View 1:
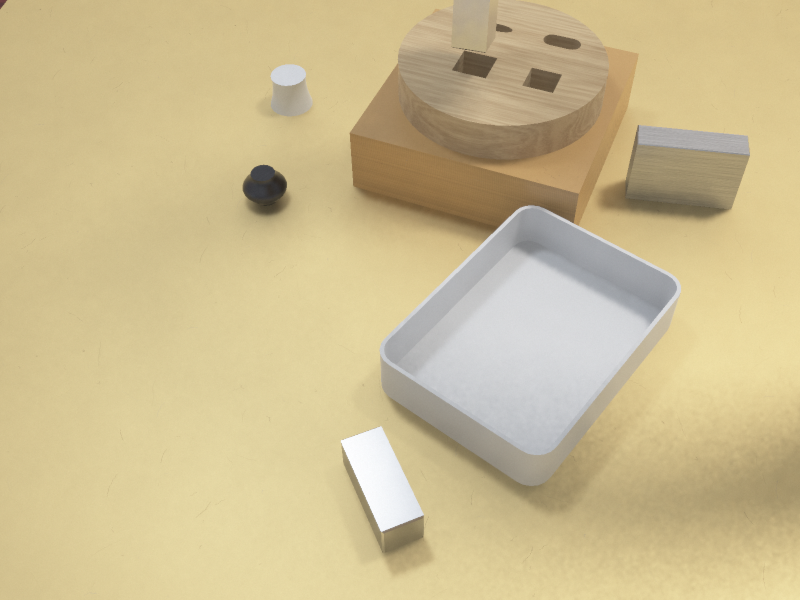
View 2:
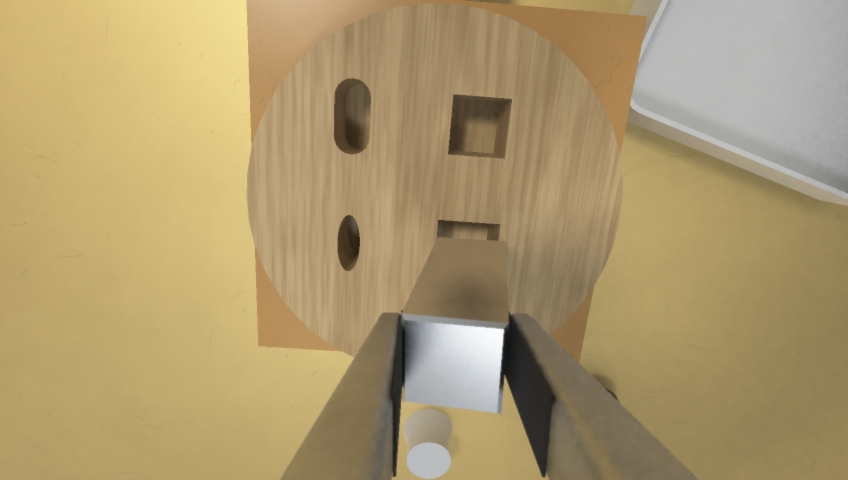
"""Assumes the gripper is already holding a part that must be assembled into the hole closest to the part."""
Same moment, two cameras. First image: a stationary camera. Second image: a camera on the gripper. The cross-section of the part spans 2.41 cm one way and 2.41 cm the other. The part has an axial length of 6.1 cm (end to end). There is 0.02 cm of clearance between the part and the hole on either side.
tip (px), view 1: (473, 43)
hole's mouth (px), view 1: (474, 64)
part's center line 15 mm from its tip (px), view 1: (474, 22)
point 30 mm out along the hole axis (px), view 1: (476, 26)
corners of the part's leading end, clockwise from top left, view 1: (462, 34), (493, 39), (484, 52), (453, 47)
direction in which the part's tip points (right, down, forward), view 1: [-0.01, 0.77, 0.63]
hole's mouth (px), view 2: (466, 251)
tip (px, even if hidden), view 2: (470, 269)
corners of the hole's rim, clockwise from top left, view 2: (438, 219), (500, 224), (493, 282), (433, 278)
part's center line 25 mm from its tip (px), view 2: (464, 299)
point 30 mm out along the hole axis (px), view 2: (475, 278)
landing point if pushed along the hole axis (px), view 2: (465, 256)
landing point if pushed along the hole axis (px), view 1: (472, 63)
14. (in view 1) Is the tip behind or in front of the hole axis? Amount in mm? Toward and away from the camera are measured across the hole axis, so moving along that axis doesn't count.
1 mm behind
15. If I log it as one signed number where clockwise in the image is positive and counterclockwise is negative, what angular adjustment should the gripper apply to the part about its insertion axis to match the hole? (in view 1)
3.5°
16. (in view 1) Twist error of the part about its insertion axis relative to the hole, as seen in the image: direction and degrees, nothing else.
counterclockwise 3.5°
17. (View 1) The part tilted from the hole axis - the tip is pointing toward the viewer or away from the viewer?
toward
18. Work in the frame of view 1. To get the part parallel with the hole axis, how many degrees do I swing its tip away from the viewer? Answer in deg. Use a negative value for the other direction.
10.5
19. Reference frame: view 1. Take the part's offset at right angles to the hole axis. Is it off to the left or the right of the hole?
left
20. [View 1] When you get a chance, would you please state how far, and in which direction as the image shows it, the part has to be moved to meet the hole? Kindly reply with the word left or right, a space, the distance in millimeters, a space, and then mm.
right 2 mm
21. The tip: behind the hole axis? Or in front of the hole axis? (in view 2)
behind
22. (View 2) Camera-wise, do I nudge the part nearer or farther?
nearer
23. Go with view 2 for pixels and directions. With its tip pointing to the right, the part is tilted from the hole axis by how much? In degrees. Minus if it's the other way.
10.4
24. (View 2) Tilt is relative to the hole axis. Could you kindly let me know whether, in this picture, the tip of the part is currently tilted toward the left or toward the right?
The tip is tilted toward the right.
